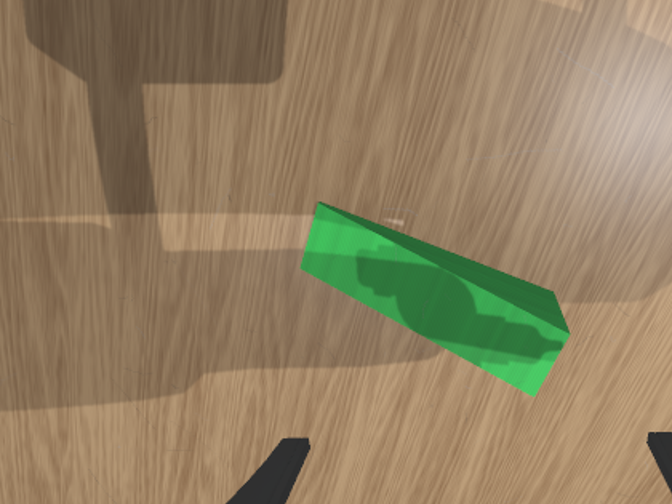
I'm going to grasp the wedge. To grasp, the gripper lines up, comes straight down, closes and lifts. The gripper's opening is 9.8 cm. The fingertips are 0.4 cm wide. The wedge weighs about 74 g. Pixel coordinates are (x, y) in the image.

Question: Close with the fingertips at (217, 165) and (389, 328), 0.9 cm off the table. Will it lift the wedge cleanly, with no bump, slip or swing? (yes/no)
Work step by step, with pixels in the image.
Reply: Way in: clear.
The fingers overlap it by 0.4 cm from their tips.
They only catch its edge, so the first finger pushes it aside.
Answer: no
